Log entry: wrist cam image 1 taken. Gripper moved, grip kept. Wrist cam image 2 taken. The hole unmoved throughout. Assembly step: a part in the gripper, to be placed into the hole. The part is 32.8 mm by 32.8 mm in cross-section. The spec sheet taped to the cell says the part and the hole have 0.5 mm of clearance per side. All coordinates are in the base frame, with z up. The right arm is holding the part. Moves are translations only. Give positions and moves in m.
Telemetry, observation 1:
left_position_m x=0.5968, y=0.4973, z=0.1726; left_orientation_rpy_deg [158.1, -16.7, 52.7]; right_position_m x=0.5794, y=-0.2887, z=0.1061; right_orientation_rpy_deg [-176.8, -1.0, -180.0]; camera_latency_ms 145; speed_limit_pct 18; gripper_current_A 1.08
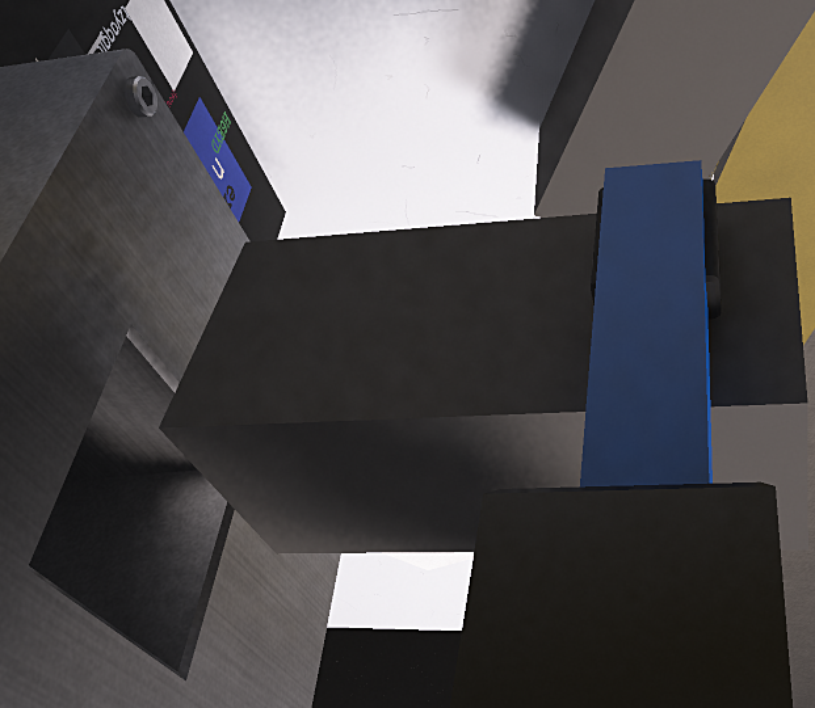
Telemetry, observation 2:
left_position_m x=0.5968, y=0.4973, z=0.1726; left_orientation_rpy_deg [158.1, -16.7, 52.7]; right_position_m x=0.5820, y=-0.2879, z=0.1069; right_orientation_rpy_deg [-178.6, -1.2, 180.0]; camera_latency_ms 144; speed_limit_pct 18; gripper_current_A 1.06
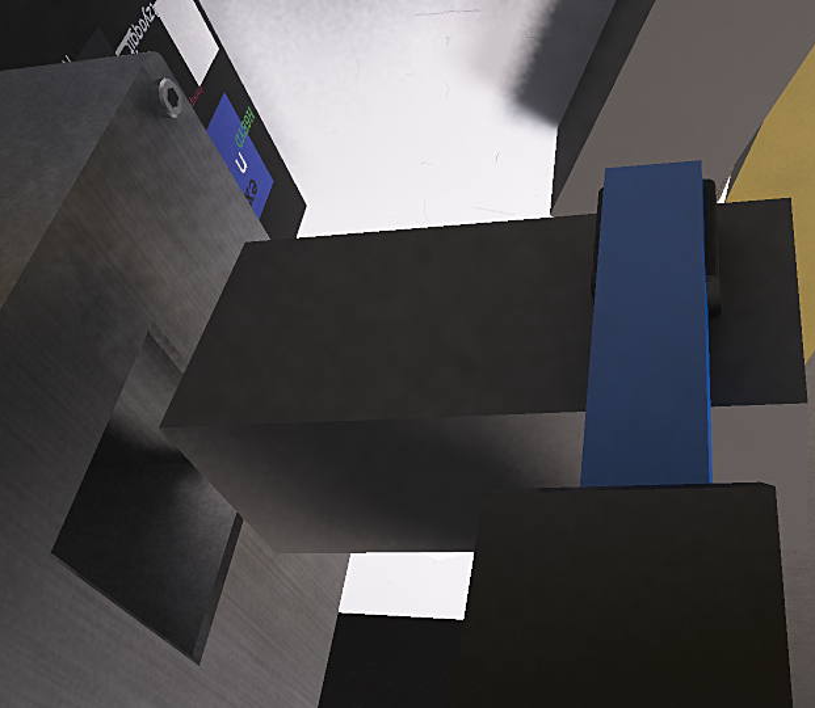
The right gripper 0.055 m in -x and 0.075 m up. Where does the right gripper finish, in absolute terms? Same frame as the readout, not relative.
x=0.5270, y=-0.2879, z=0.1819

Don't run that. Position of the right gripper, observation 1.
x=0.5794, y=-0.2887, z=0.1061
